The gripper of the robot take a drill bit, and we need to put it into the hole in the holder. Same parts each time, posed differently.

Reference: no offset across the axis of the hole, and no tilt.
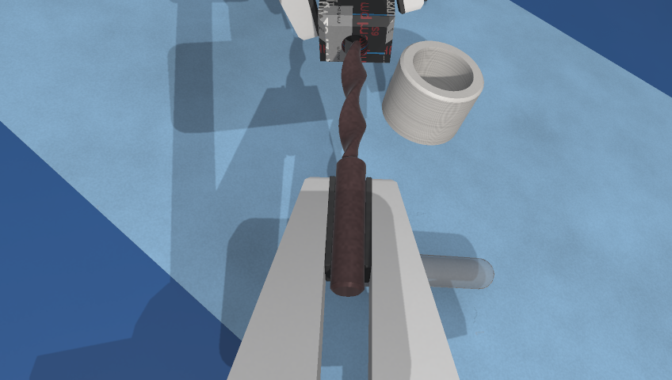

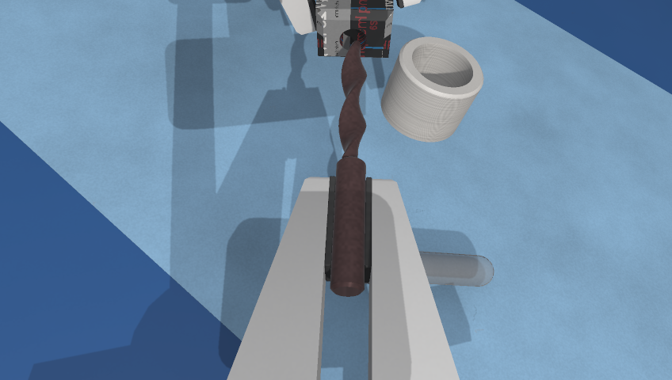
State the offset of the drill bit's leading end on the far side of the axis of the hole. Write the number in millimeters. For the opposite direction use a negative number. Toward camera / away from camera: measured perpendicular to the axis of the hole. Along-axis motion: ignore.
1.9
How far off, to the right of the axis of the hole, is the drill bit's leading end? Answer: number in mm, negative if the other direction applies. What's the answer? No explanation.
0.6
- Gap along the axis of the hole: 2.0 mm

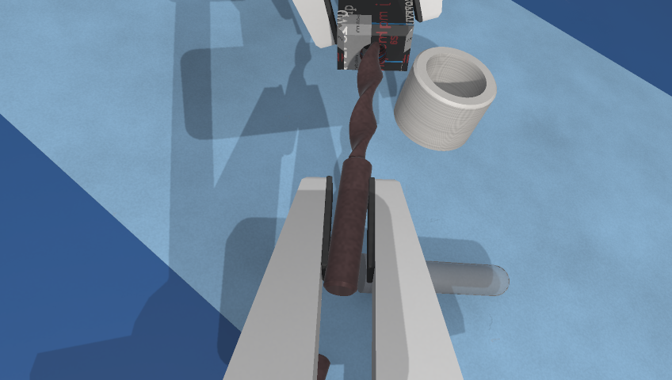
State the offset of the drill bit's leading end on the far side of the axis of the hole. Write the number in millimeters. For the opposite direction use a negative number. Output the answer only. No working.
-1.6
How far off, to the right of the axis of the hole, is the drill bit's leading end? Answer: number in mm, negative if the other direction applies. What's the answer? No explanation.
0.1
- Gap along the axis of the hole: 0.3 mm

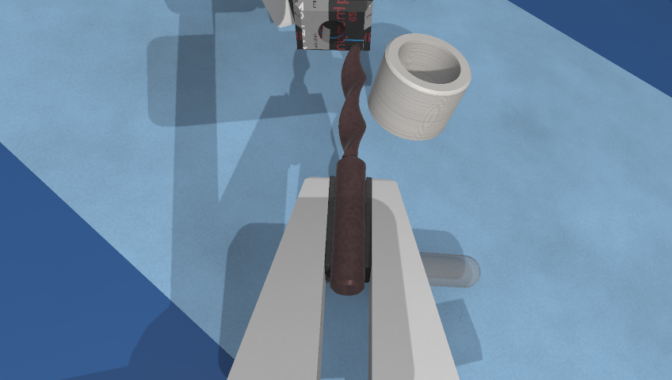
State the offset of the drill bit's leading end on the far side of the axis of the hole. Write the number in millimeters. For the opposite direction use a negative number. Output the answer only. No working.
6.9
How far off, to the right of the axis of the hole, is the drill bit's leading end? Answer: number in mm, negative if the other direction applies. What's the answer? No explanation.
6.8
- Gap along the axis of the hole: 0.2 mm
